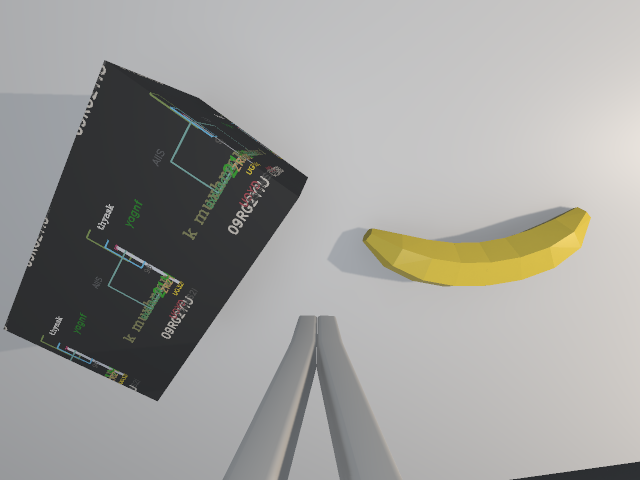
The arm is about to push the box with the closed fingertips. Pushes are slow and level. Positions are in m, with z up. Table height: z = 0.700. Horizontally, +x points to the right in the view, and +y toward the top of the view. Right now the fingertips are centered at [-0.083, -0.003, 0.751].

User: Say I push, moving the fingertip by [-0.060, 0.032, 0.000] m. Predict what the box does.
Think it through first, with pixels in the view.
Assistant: The push goes from [317, 330] to [176, 267].
In the view, it goes mostly left.
The center of mass is at [179, 241]. Projected to the push's height, it's at [155, 257].
The push's line passes through the center of mass.
Pushing left, through the center of mass, slides it with almost no turn.
Answer: It slides along with almost no turn.
